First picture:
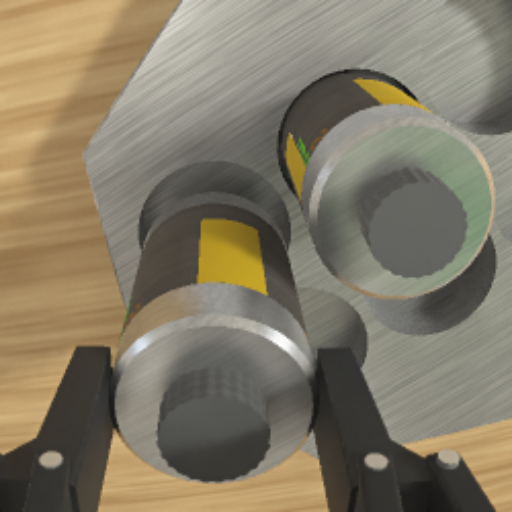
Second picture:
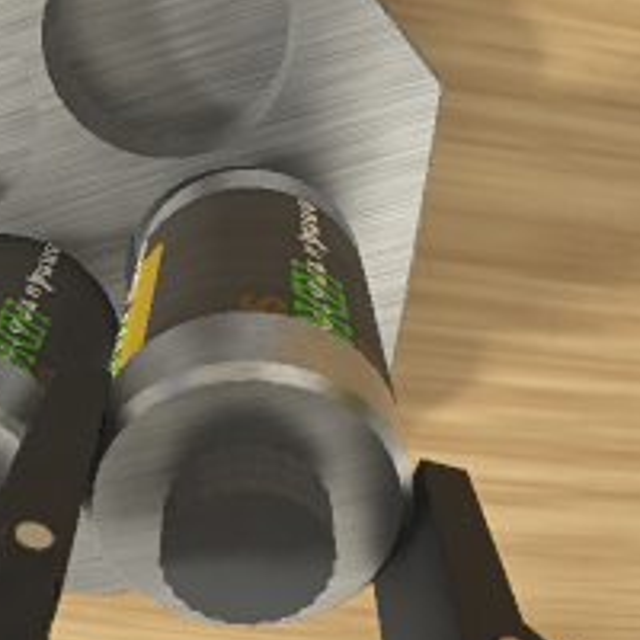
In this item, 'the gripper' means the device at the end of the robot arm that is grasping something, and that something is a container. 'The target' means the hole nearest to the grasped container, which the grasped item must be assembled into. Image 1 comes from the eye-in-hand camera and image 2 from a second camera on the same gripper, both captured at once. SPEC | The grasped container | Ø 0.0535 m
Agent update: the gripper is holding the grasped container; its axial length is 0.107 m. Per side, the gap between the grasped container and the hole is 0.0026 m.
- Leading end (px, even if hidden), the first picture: [214, 258]
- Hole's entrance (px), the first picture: [214, 234]
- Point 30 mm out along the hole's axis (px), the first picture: [214, 267]
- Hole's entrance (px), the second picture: [242, 278]
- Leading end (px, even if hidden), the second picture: [249, 273]
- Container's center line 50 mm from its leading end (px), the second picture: [248, 377]
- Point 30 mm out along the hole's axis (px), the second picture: [241, 333]
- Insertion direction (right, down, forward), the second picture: [0.00, -0.36, 0.93]
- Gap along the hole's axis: 10 mm
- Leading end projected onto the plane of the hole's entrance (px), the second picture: [249, 257]
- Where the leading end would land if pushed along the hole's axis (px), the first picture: [214, 248]
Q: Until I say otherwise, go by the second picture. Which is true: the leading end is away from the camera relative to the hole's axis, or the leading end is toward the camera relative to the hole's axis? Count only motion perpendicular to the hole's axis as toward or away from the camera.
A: Toward
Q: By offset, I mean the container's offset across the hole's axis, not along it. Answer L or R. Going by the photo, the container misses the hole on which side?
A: R
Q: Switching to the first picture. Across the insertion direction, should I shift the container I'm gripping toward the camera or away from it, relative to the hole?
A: I should shift it toward the camera.
